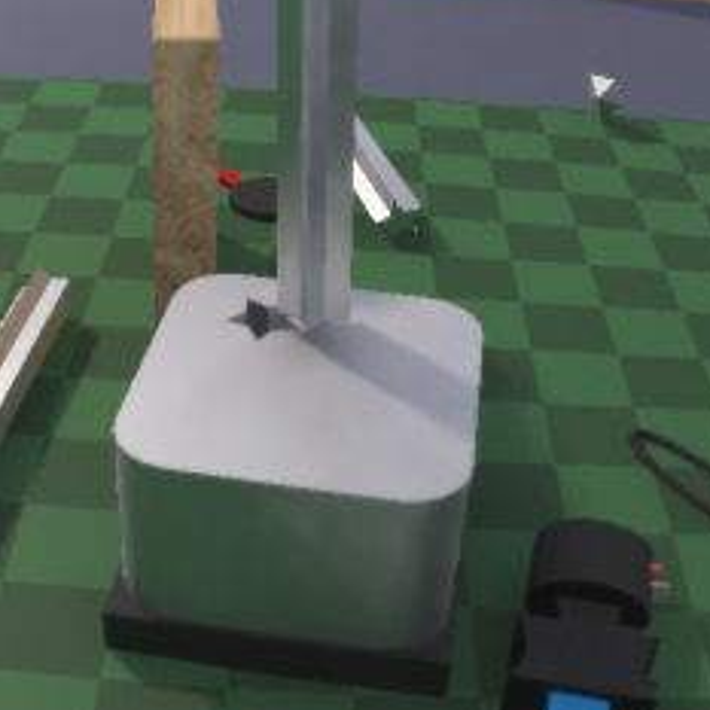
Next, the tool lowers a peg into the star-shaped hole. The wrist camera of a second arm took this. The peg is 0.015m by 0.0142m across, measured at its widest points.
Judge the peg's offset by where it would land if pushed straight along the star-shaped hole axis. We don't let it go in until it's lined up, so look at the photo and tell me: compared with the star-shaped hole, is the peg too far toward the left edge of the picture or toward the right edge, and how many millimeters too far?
Toward the right edge, 11 mm

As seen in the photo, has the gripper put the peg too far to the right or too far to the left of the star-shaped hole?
It has put it too far to the right.

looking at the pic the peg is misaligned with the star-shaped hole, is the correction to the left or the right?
to the left

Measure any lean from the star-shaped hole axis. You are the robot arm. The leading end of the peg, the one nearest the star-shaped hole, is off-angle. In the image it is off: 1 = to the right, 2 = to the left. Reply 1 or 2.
1

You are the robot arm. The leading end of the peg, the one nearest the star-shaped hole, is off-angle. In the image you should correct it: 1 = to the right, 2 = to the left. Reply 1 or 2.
2
